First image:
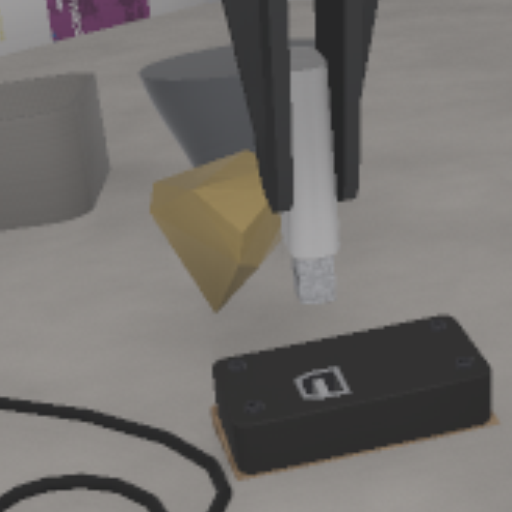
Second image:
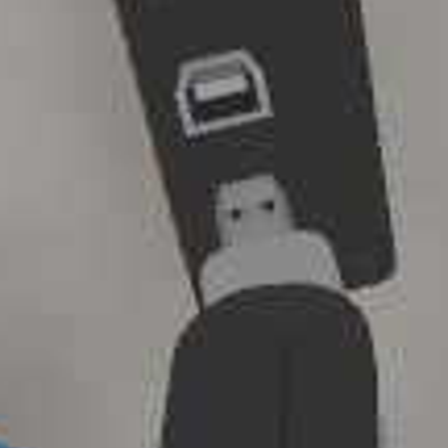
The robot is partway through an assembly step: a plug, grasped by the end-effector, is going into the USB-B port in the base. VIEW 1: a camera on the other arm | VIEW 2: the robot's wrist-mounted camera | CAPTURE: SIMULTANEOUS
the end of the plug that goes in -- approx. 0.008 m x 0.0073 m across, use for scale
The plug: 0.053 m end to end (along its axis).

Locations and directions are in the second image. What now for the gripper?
It's lined up and straight, so slide it straight in.
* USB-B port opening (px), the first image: (321, 384)
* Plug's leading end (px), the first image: (314, 295)
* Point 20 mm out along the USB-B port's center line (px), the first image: (315, 306)
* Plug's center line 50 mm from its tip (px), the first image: (296, 72)
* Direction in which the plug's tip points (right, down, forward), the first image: [0.11, 0.89, 0.45]
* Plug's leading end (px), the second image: (250, 204)
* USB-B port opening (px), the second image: (221, 91)
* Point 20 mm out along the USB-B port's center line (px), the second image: (246, 189)
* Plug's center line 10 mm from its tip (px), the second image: (264, 261)
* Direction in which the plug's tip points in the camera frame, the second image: [-0.17, -0.67, 0.72]
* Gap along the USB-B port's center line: 22.7 mm
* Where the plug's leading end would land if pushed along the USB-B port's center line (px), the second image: (221, 91)
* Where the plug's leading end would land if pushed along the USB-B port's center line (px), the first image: (321, 384)
